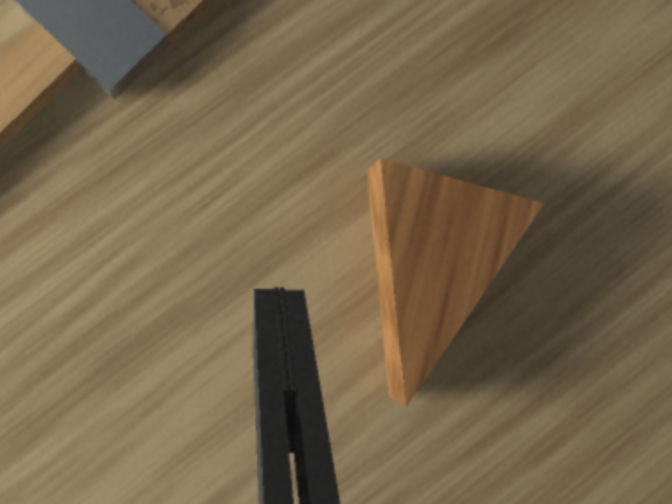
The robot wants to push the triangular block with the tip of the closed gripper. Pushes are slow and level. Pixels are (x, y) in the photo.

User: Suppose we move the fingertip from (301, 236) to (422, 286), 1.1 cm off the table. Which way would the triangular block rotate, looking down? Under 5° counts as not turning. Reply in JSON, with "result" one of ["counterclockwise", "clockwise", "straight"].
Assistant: {"result": "counterclockwise"}
